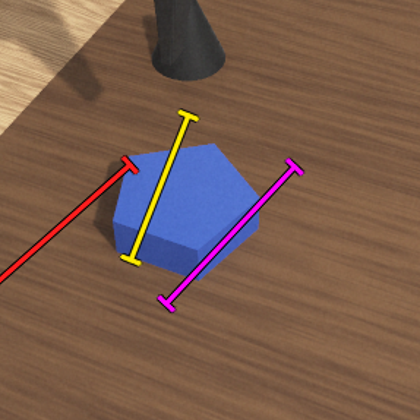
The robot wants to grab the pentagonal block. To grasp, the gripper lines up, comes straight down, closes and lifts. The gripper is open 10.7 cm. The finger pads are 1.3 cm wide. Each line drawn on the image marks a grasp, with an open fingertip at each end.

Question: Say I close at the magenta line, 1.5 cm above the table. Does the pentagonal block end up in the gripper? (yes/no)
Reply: yes
